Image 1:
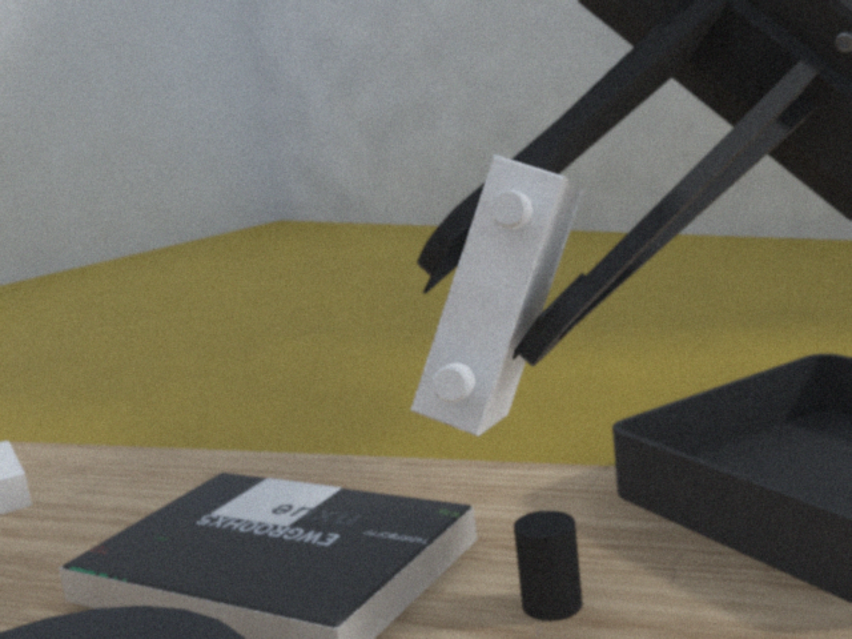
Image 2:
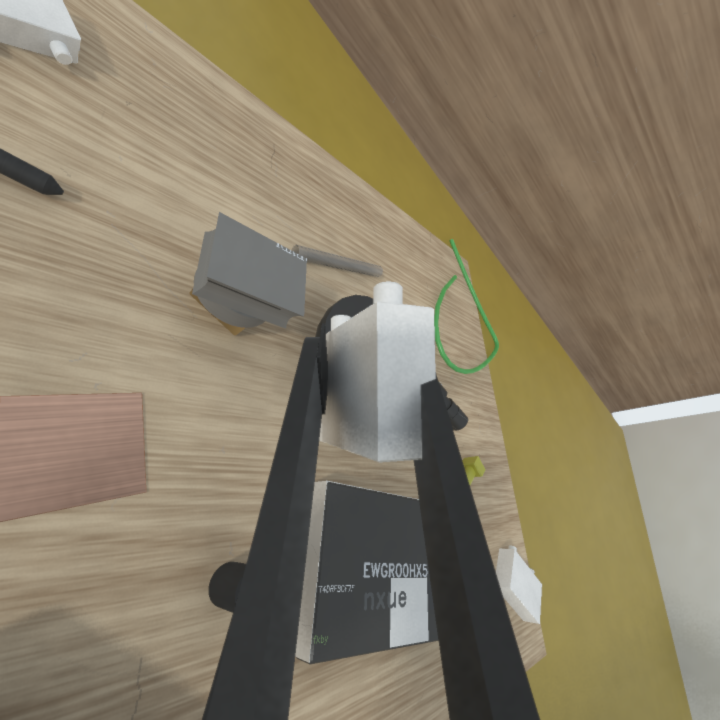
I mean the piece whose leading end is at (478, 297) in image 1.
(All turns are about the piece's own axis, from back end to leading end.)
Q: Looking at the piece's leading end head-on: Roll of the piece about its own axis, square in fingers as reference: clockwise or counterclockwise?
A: counterclockwise
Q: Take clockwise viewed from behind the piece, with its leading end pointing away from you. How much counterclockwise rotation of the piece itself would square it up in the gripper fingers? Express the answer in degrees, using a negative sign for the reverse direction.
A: 22
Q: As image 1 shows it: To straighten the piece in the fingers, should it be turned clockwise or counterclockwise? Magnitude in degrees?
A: clockwise, 22°
